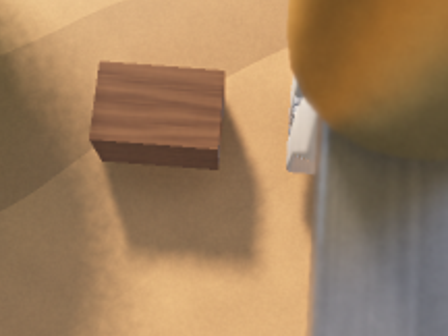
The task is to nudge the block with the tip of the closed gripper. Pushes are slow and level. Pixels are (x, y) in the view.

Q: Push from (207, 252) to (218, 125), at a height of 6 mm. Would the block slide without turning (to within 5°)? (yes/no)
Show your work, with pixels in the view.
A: In the view, it goes mostly up.
The center of mass is at (161, 117). Projected to the push's height, it's at (162, 121).
The push's line passes right of the center of mass.
Pushing up, right of the center of mass, turns it counterclockwise.
Answer: no
